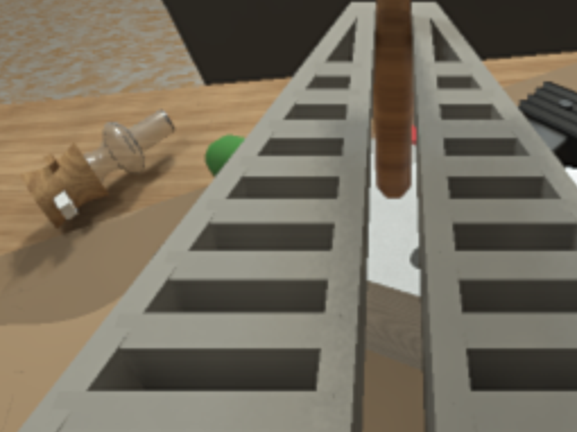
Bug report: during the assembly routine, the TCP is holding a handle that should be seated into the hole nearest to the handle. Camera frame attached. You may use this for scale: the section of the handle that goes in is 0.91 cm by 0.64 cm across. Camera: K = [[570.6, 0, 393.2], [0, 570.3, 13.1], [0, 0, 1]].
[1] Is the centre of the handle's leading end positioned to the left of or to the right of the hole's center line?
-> Left
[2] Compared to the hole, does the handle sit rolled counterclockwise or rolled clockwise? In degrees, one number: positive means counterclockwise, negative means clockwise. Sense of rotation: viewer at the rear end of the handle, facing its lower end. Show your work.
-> Across its lower end, its midline runs from (382, 192) to (404, 193)
Matched to the hole, that would run from (384, 188) to (403, 197)
So it's rolled about 25° counterclockwise
So: 25
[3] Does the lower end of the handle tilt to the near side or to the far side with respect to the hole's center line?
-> Far side
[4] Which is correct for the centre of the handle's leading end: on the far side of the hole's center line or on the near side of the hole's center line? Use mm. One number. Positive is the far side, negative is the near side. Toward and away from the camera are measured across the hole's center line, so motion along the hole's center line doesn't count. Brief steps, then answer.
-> Lower end at (393, 192), hole at (428, 257)
Gap along the axis ≈ 29.1 mm
Pushed straight in, it lands at (421, 268)
Its miss has a component of 7.6 px to the near side
Scale that way ≈ 2.97 px/mm
Offset = 7.6 / 2.97 = 2.6 mm
So: -2.6
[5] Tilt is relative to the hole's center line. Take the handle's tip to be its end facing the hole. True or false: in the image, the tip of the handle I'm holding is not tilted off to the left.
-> False
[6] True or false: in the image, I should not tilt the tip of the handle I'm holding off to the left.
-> True
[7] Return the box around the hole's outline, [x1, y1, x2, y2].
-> [409, 244, 446, 272]
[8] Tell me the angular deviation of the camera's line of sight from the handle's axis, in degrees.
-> 36
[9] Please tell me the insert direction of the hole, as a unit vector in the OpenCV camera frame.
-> [0.26, 0.86, 0.44]
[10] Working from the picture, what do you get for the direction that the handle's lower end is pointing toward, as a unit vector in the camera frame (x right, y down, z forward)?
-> [0.00, 0.80, 0.60]
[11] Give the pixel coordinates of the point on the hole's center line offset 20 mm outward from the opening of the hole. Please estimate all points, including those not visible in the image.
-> (410, 207)
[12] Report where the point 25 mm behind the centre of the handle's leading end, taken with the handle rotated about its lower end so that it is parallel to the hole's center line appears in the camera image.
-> (365, 116)
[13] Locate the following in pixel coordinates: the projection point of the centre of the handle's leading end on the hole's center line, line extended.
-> (401, 182)
